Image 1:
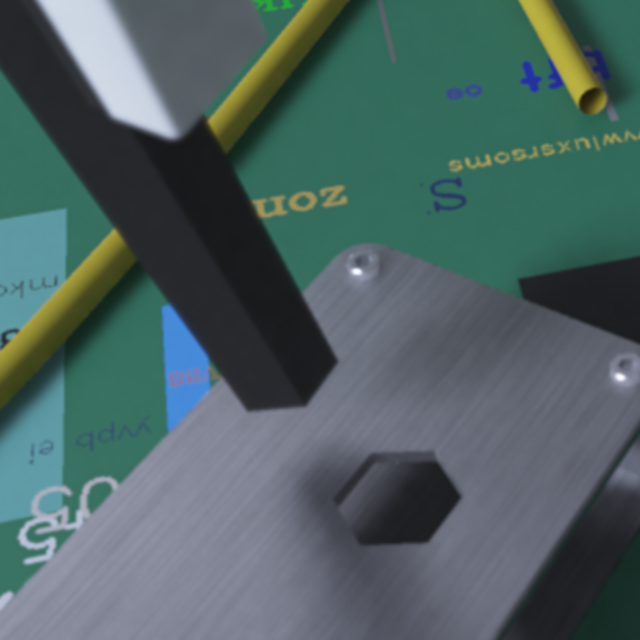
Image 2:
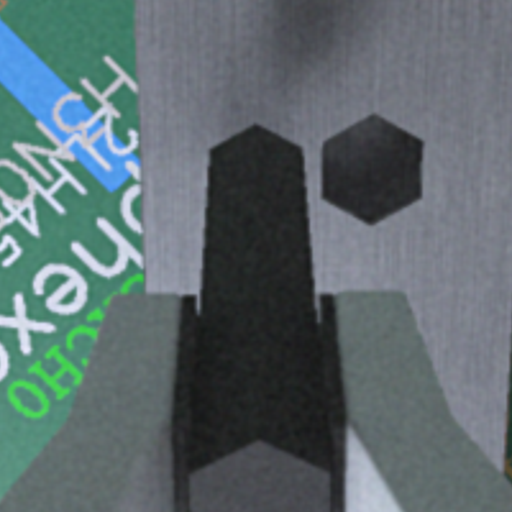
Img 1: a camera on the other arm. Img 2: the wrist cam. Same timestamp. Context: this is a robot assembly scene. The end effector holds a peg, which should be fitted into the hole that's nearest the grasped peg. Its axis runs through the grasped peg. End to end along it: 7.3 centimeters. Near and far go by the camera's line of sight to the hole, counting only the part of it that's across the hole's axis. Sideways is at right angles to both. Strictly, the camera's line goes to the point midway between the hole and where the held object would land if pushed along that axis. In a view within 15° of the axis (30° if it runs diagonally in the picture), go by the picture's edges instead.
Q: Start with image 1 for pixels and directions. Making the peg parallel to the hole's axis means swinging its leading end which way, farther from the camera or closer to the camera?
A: closer
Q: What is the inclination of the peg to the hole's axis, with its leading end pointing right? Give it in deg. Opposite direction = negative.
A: +6
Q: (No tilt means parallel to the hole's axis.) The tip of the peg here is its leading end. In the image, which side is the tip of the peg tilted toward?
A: Right
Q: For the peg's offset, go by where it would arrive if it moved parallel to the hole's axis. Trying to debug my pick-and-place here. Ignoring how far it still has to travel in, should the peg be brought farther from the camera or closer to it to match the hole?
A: Closer
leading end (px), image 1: (281, 366)
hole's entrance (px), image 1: (398, 496)
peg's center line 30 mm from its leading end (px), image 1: (166, 184)
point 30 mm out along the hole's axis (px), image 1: (342, 326)
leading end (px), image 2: (256, 173)
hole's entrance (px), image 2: (372, 170)
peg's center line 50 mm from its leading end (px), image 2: (258, 371)
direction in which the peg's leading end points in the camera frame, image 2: [0.01, -0.48, 0.88]
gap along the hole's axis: 12.4 mm
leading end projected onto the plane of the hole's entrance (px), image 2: (255, 149)
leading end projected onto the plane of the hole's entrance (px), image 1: (308, 431)
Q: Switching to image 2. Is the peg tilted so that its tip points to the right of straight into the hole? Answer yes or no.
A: yes
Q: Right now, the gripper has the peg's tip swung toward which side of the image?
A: Right
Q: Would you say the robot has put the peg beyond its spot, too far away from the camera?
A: No
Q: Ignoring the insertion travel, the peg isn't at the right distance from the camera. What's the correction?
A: Move it farther from the camera.
